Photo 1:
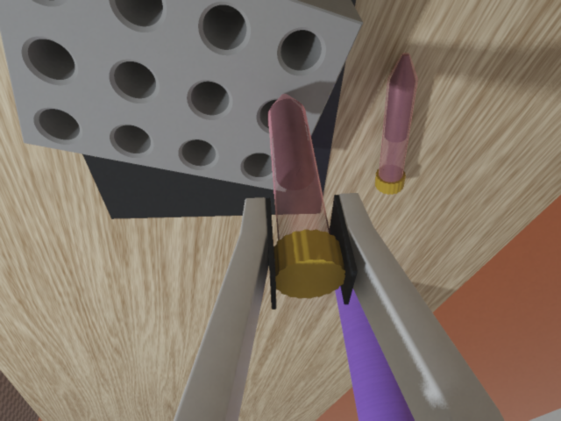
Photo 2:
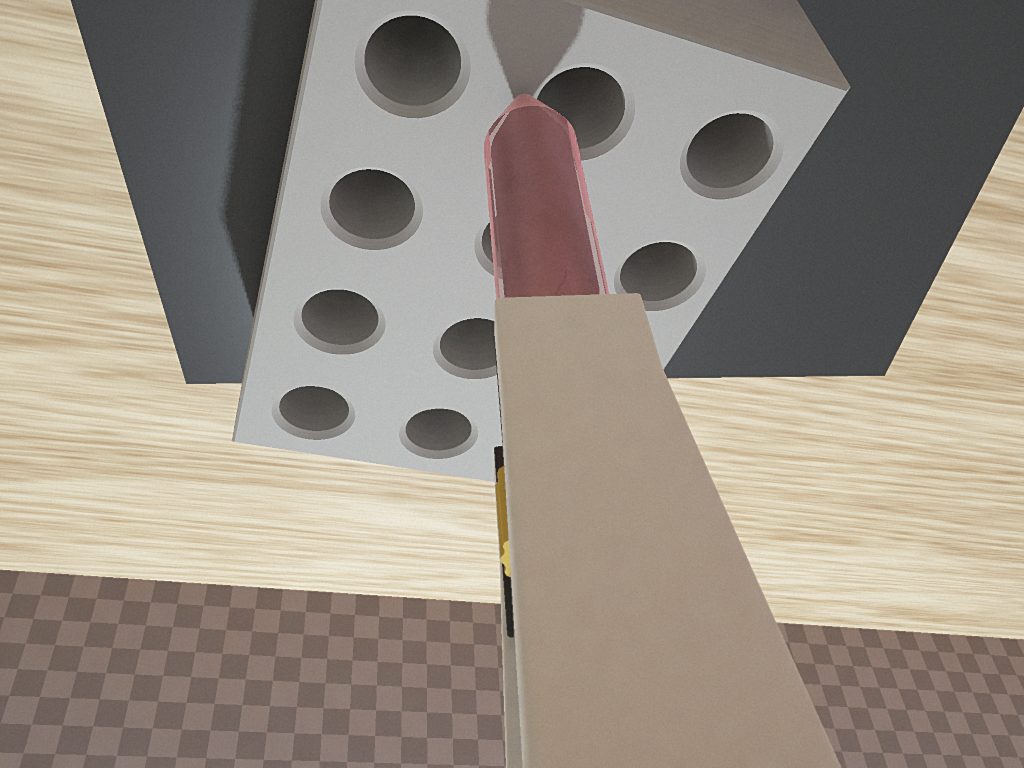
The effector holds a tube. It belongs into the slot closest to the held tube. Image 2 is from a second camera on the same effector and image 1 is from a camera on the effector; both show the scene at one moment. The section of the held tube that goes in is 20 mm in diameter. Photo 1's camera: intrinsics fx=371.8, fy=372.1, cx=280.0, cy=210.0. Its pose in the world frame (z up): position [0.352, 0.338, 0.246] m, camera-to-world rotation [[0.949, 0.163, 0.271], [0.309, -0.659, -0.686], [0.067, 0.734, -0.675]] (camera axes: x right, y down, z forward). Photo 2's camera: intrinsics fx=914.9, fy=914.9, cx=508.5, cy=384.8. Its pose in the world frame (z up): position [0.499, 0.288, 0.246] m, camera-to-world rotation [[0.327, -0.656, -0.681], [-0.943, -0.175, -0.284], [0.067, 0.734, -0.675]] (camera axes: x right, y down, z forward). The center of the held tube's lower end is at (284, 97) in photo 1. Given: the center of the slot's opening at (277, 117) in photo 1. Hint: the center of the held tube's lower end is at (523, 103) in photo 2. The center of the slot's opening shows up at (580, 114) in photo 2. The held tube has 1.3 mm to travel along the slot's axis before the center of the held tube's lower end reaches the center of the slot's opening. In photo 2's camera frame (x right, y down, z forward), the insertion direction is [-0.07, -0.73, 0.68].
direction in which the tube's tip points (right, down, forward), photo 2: [-0.07, -0.73, 0.68]
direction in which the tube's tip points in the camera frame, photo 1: [-0.07, -0.73, 0.68]
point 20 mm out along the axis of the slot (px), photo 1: (280, 137)

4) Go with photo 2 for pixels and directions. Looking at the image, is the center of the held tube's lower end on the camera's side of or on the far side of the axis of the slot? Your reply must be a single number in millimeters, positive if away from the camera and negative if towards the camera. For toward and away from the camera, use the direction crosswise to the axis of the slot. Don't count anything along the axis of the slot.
-6.5

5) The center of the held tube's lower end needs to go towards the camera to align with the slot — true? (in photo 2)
no
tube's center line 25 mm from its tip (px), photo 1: (288, 123)
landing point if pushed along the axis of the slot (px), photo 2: (523, 100)

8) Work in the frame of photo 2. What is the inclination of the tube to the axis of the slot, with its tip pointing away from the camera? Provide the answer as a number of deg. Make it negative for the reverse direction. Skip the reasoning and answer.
0
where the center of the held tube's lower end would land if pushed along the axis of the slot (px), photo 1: (284, 96)
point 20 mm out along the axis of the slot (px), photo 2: (591, 163)
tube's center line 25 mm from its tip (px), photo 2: (533, 166)
